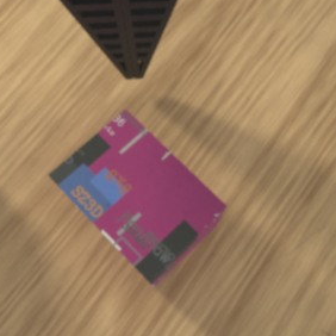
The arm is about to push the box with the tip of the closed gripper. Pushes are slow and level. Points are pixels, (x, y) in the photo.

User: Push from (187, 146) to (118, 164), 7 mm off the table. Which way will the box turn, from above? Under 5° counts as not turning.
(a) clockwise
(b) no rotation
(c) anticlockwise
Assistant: c

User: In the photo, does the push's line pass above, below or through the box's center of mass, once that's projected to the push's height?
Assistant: Above it

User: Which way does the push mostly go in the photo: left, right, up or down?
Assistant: left
